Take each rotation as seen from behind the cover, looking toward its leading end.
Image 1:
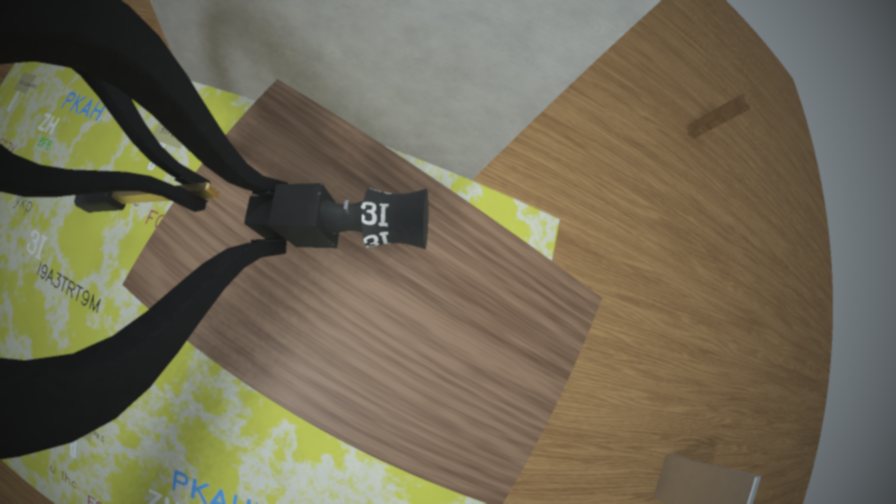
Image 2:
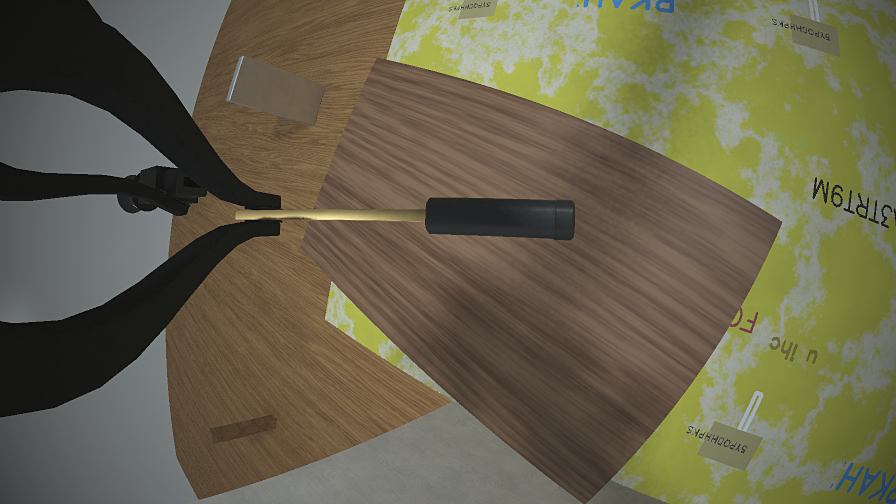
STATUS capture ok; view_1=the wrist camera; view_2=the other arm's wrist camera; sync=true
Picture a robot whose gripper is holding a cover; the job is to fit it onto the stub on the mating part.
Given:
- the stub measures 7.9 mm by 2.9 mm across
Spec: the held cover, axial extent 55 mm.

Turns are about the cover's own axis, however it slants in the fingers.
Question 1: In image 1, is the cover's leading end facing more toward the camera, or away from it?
Away
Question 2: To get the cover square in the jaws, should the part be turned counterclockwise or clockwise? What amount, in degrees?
20° counterclockwise
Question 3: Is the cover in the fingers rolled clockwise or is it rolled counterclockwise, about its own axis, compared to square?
Clockwise
